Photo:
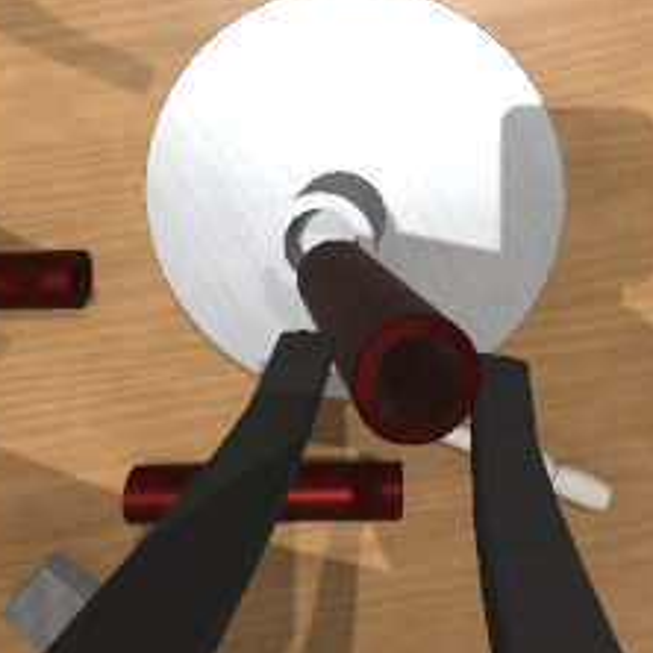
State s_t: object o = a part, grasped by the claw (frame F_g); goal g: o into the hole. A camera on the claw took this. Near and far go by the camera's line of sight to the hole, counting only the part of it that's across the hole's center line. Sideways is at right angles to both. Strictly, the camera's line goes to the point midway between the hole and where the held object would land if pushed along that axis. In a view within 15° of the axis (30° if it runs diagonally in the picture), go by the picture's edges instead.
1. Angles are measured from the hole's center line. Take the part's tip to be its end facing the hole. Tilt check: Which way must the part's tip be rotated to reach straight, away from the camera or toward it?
The tip must be rotated 13.3° toward the camera.
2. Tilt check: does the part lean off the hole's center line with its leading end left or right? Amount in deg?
Left, 10.2°
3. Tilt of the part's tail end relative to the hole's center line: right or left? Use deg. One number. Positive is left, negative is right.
-10.2
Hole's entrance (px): (321, 245)
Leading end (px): (335, 278)
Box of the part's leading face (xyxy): [296, 239, 374, 316]
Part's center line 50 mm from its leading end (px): (381, 334)
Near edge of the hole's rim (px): (339, 213)
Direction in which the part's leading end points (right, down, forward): [-0.26, -0.01, 0.97]
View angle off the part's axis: 12.0°
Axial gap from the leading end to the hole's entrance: 0.0223 m
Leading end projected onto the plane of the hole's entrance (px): (349, 250)
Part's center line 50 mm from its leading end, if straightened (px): (286, 375)
